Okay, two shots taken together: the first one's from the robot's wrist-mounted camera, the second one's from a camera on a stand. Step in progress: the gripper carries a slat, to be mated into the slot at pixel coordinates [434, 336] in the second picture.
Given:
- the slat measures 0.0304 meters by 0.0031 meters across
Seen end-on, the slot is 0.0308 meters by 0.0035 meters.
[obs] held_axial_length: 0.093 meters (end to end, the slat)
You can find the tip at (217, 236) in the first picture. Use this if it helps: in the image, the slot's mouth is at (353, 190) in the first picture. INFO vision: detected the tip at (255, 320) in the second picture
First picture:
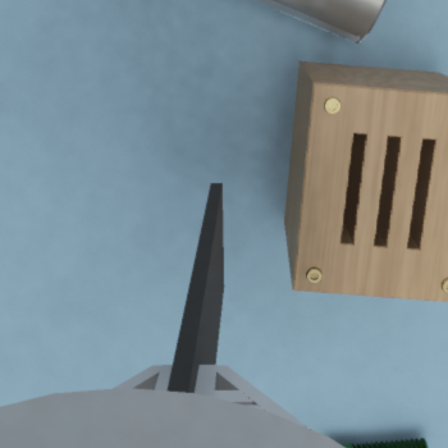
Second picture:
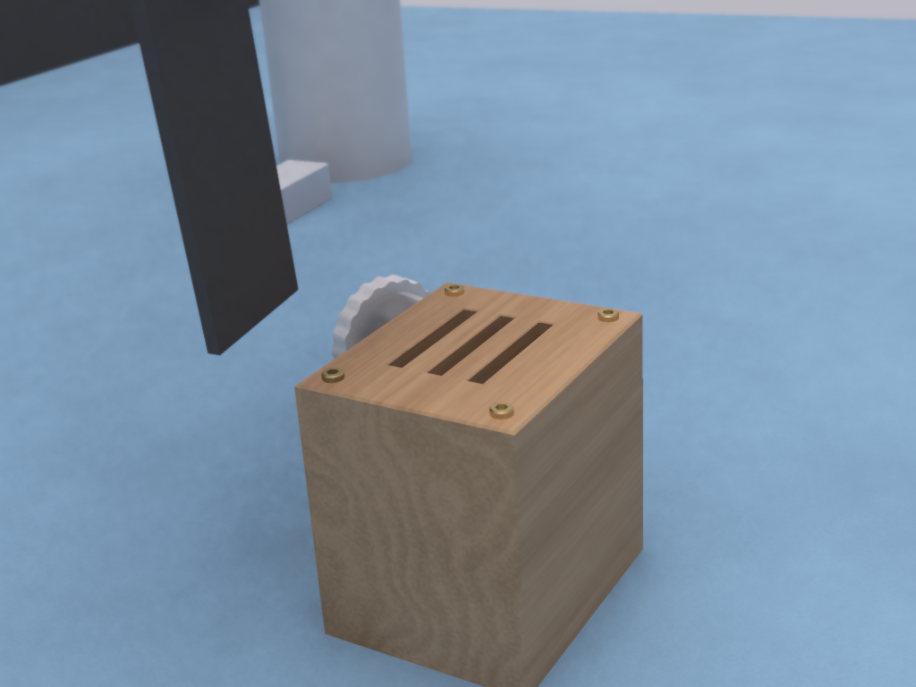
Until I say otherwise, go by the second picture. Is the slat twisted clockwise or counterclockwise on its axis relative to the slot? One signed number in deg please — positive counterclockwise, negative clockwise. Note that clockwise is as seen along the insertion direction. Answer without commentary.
+5

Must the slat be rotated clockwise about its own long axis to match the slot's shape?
Yes

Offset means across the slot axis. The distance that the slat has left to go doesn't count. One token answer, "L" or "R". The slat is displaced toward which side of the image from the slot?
L

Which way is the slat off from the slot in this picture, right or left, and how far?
Left, 37 mm

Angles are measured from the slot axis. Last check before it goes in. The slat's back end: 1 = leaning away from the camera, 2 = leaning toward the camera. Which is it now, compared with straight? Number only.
2

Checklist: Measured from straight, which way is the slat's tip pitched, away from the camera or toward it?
The tip is pitched 4° away from the camera.

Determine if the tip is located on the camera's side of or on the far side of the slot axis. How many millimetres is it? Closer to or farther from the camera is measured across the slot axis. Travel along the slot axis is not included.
10 mm to the far side

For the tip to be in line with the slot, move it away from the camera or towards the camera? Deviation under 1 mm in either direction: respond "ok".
Towards
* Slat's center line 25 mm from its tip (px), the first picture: (210, 282)
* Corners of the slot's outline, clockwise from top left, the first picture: (353, 133), (366, 134), (353, 244), (340, 243)
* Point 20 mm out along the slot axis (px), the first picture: (365, 213)
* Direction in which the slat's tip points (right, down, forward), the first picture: [0.01, -0.31, 0.95]
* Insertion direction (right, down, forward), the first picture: [0.00, -0.23, 0.97]
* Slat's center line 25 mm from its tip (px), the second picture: (233, 211)
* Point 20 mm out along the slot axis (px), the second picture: (427, 245)
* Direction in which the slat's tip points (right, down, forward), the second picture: [0.10, 0.88, 0.47]
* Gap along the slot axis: 4 mm
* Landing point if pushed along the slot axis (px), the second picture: (257, 336)
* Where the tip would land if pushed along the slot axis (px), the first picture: (218, 231)

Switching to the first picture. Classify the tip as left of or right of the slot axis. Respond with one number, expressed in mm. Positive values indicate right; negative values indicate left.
-38

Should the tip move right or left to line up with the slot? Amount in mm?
38 mm right
